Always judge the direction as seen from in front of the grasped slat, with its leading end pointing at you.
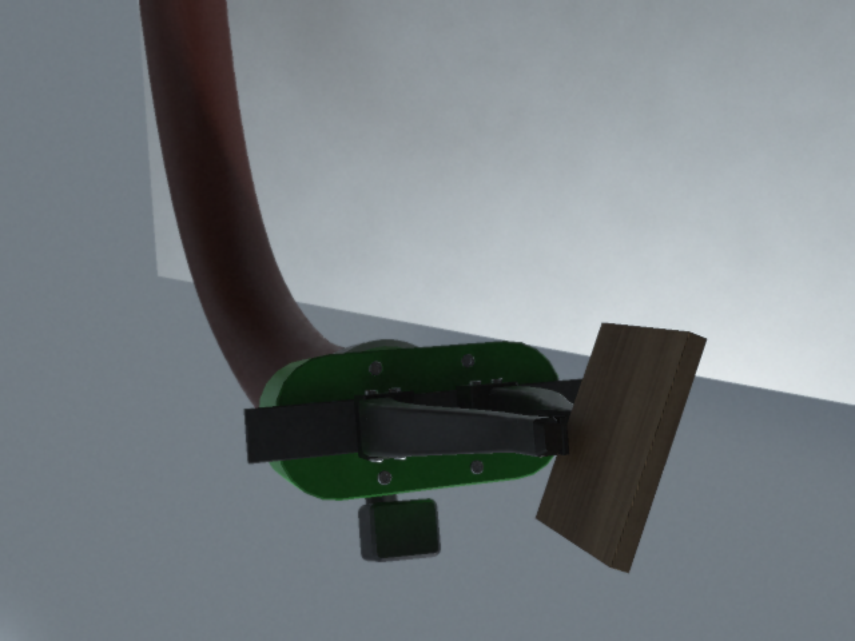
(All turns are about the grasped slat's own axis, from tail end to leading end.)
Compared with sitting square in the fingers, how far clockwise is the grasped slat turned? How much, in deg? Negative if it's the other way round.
23
